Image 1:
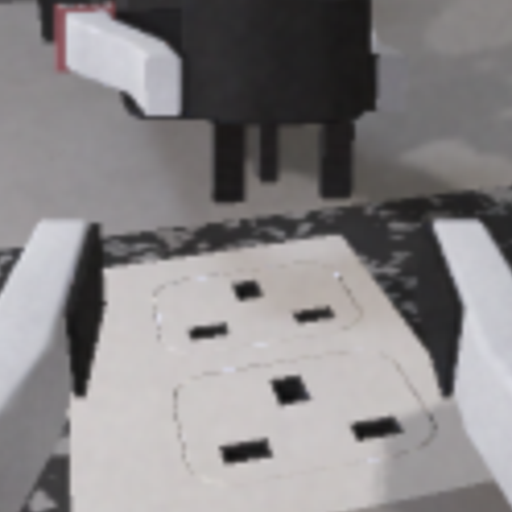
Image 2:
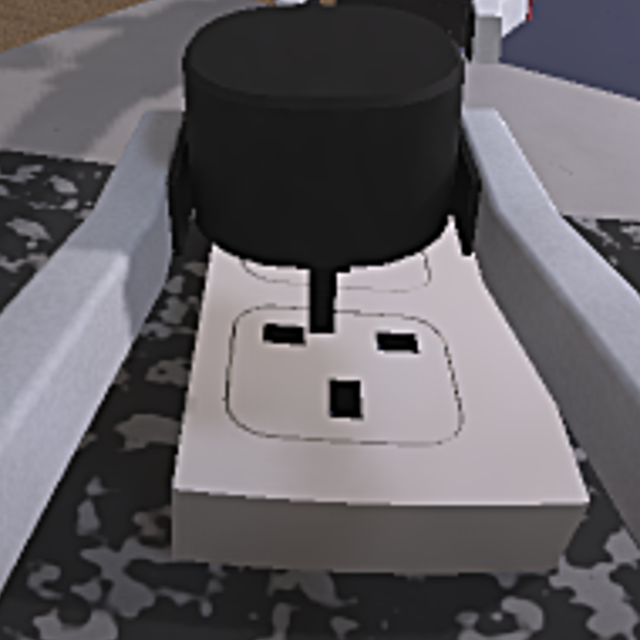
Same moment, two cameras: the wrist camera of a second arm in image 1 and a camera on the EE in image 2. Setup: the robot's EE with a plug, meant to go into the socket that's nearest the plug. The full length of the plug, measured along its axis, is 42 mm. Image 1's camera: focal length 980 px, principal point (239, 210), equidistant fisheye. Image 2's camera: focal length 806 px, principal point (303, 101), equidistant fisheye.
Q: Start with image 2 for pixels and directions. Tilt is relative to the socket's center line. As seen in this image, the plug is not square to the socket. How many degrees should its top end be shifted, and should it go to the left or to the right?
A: 6 degrees, to the right
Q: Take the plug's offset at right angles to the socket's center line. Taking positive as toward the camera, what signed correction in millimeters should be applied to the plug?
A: -7.1 mm
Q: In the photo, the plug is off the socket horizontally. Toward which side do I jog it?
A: The right side
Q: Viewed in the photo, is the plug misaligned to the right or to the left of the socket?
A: Left
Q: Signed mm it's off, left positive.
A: 6.3 mm
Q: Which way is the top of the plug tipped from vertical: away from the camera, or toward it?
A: toward
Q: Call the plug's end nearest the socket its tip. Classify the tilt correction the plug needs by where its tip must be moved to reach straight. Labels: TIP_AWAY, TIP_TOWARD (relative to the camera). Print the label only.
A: TIP_TOWARD
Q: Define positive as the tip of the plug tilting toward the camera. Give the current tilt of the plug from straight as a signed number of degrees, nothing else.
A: -4
